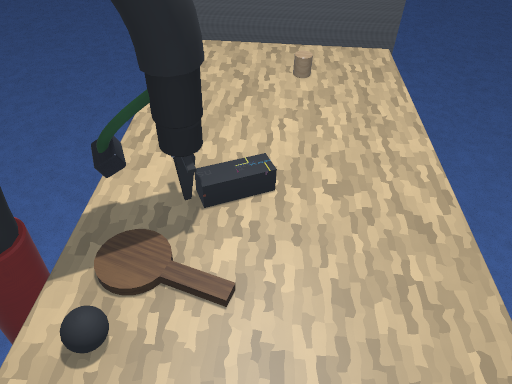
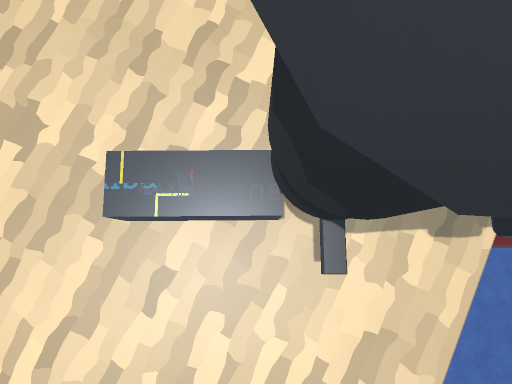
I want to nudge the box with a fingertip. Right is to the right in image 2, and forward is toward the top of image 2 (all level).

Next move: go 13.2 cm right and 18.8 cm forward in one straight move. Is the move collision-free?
No.
